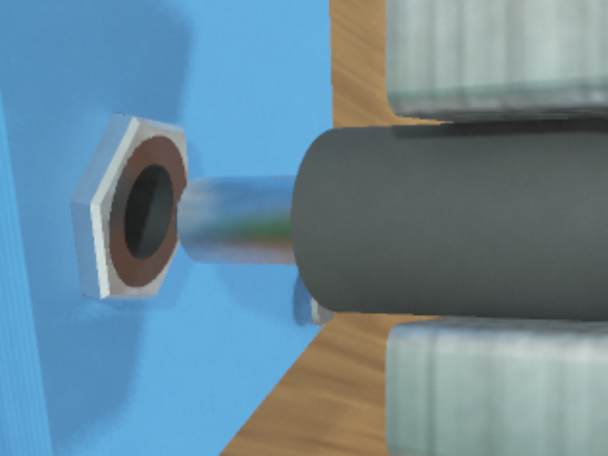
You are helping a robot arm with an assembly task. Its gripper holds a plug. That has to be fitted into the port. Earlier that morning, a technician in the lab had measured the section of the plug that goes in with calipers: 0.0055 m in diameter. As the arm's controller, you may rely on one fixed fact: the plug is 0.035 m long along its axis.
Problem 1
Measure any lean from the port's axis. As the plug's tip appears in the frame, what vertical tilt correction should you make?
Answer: Tip tilted up

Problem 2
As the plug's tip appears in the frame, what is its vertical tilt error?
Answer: Tip tilted down

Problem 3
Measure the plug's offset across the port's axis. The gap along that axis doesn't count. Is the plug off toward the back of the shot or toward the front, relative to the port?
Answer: Toward the back

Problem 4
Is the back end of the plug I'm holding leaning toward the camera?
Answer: Yes.

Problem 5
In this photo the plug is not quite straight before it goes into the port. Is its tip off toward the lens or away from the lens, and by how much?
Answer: Away from the lens, 11°

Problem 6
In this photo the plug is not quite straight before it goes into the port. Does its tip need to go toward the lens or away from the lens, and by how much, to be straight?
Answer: Toward the lens, 11°
